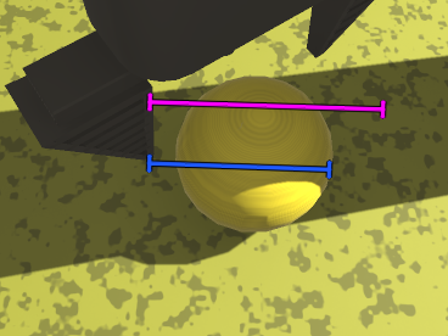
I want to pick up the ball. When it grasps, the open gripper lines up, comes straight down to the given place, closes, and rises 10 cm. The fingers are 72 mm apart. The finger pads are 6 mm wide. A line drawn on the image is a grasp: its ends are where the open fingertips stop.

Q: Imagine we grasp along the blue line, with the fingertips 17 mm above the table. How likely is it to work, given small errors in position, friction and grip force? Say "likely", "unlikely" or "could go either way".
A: likely
